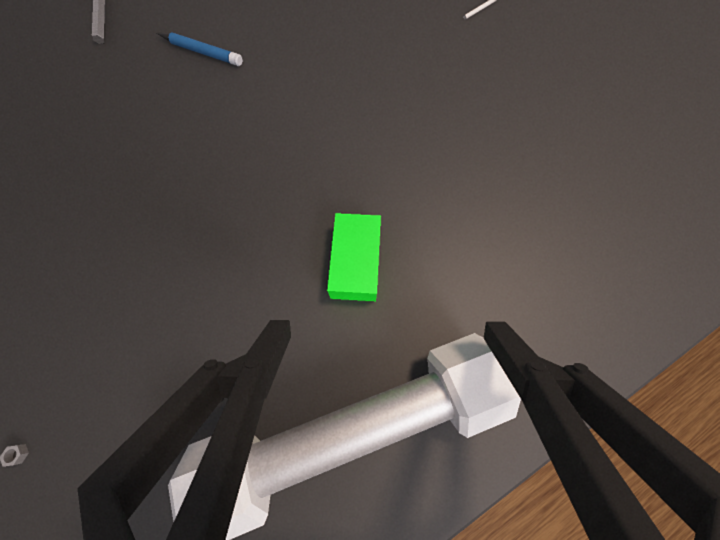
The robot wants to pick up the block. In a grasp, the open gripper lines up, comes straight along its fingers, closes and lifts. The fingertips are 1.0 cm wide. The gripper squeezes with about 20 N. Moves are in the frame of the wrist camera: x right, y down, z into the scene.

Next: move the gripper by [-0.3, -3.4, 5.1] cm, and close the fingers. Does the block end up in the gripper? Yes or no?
Yes

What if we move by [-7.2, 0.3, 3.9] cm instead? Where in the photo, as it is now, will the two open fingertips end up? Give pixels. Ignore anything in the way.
[184, 322] and [338, 323]

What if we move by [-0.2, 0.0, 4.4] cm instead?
[303, 315] and [454, 317]
